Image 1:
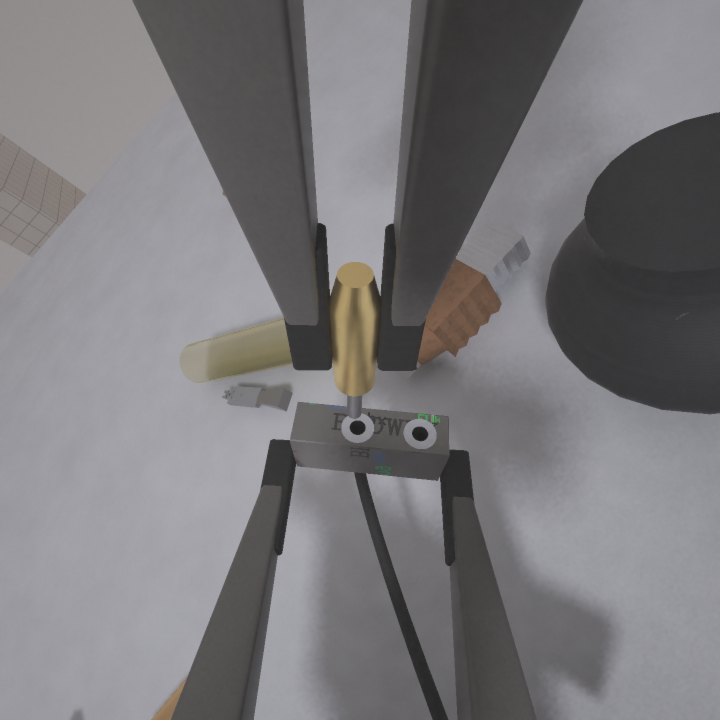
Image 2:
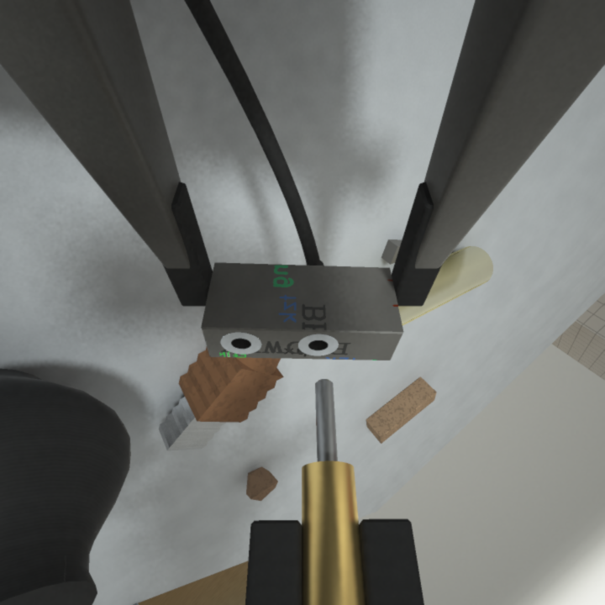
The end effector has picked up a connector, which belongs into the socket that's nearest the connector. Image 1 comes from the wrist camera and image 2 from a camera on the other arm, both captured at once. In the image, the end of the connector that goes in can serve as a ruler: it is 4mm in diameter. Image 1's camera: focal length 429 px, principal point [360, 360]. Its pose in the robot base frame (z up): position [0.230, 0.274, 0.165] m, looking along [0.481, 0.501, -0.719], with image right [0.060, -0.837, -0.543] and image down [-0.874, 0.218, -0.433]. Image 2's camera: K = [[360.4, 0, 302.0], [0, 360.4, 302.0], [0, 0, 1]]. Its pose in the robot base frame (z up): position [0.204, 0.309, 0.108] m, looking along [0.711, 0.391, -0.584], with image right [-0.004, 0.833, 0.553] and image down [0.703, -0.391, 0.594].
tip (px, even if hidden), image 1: [354, 413]
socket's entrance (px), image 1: [357, 427]
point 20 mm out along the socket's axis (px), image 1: [358, 393]
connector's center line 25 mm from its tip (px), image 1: [354, 361]
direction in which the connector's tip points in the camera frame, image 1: [-0.01, 0.57, 0.82]
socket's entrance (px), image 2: [318, 345]
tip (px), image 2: [323, 381]
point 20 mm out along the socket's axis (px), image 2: [321, 428]
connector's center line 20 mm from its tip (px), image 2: [328, 479]
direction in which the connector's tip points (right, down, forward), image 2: [0.00, -0.78, 0.63]
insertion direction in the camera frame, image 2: [0.00, -0.78, 0.63]
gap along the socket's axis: 9.7 mm
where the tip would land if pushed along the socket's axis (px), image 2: [322, 344]
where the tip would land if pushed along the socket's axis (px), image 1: [354, 428]
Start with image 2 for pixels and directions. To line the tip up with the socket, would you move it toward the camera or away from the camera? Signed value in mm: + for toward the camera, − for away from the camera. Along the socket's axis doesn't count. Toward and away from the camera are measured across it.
-0.4
